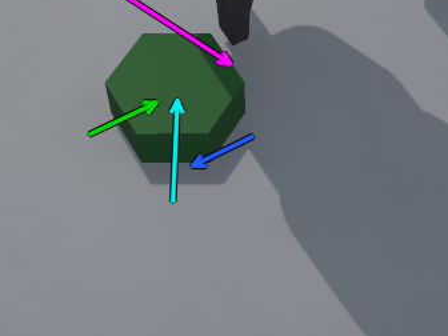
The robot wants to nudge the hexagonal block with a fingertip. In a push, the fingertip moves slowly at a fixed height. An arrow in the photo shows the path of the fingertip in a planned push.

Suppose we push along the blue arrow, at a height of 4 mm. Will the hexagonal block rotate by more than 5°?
Yes.
